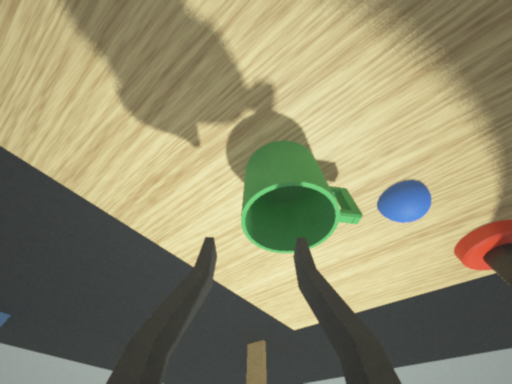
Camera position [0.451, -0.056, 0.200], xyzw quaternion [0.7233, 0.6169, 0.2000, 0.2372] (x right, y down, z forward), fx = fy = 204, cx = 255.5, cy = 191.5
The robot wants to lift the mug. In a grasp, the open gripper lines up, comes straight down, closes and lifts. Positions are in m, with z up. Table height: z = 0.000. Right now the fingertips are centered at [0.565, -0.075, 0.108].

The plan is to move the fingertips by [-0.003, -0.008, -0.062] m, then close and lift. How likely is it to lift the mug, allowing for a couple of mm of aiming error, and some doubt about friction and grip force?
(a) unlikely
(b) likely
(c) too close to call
b
